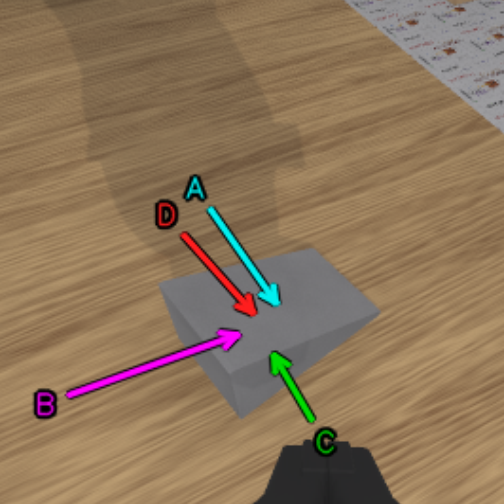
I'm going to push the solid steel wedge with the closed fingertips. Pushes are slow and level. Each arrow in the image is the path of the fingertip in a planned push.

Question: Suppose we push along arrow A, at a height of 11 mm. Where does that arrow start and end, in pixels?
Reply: From (210, 209) to (276, 302)

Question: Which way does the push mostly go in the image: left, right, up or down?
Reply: down

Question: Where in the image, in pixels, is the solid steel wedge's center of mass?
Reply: (259, 323)

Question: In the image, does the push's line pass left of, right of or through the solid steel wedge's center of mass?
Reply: Right of it

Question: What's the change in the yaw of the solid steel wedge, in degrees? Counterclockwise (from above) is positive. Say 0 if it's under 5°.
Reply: -19
